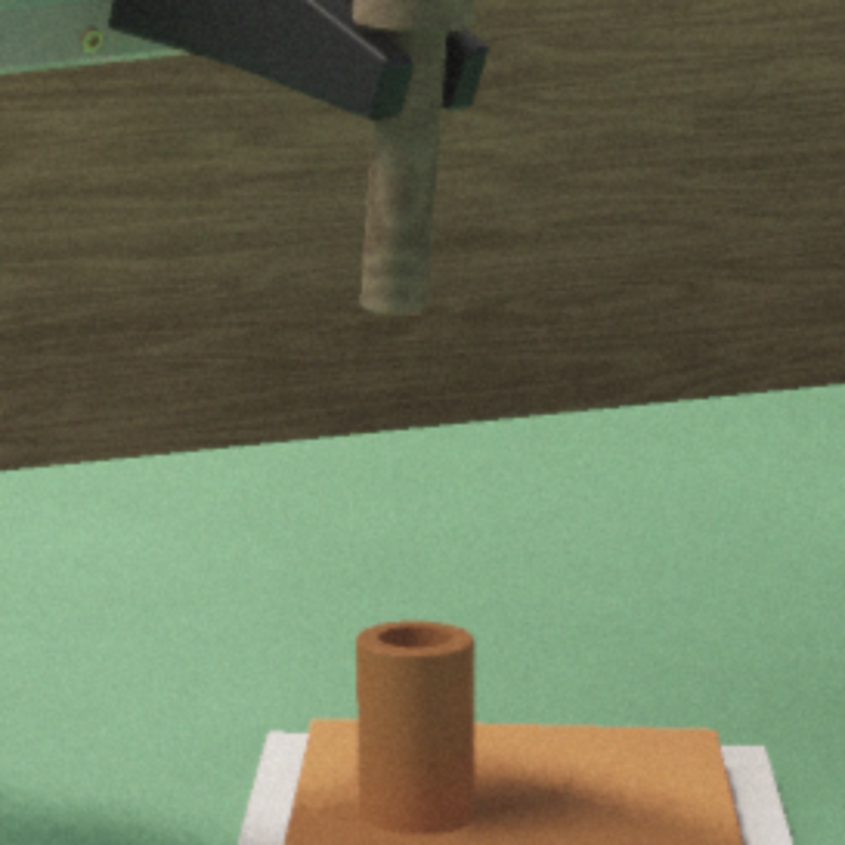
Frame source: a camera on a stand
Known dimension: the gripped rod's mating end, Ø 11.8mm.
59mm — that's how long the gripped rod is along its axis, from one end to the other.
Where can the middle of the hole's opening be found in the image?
(414, 637)

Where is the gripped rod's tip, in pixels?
(393, 308)

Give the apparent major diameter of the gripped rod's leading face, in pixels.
58 px

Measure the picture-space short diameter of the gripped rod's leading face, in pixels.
15 px

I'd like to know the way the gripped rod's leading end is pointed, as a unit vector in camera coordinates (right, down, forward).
[0.01, 0.94, 0.33]

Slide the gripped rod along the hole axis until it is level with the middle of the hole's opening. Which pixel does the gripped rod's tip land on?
(398, 634)

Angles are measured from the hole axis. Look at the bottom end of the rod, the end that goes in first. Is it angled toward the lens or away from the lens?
away

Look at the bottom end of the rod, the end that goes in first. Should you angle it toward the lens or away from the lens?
toward

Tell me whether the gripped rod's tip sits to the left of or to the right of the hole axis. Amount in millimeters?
left, 3.0 mm

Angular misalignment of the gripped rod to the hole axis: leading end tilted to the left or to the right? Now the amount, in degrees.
left, 4°

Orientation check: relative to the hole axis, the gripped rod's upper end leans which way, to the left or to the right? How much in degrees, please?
right, 4°
